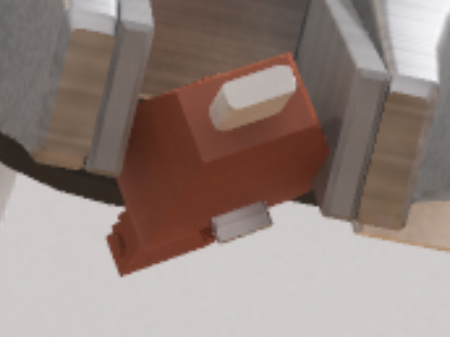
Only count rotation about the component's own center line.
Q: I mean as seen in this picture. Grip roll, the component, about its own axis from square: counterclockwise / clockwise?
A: counterclockwise
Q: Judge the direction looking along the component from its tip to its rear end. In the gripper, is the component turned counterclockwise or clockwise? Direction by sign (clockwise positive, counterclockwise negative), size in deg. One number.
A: -30
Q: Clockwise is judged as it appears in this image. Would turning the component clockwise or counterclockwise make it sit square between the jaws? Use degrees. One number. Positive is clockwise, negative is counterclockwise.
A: +30
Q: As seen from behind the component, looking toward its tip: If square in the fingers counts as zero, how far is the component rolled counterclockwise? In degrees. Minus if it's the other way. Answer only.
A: -30
